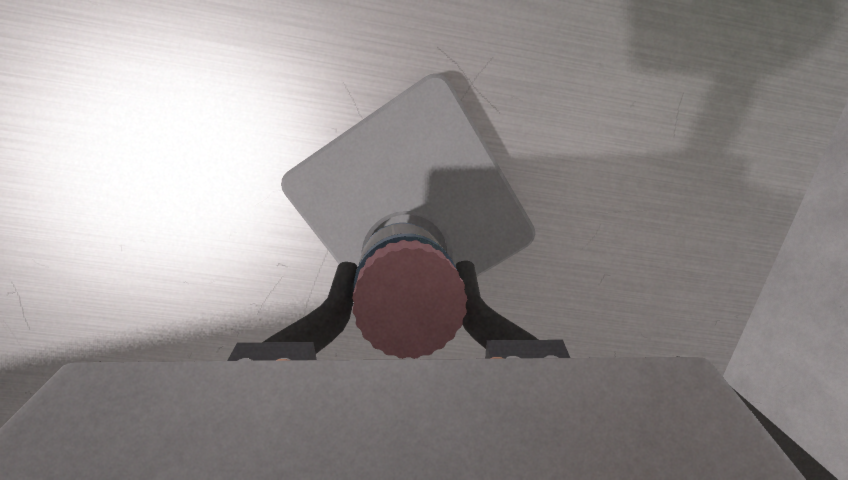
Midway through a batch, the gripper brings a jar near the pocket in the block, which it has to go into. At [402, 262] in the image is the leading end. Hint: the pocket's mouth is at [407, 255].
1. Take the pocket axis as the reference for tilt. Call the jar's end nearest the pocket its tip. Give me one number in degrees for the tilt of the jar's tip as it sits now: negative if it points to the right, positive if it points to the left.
+2°
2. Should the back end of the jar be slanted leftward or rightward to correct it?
It should be slanted leftward.
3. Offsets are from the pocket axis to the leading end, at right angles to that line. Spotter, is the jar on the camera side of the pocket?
Yes
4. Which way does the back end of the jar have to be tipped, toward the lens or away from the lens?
Away from the lens
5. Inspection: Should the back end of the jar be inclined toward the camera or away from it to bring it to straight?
The back end should be inclined 10° away from the camera.
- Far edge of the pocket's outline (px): [408, 291]
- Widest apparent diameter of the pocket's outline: 81 px
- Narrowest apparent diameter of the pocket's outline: 75 px
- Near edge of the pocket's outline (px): [406, 215]
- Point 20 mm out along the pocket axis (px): [408, 275]
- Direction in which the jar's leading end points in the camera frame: [-0.10, -0.15, 0.98]
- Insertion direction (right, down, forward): [-0.05, -0.32, 0.95]
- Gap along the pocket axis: 0.0157 m
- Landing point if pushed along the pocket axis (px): [402, 247]
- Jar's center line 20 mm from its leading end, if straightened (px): [402, 286]
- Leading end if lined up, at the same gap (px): [407, 270]
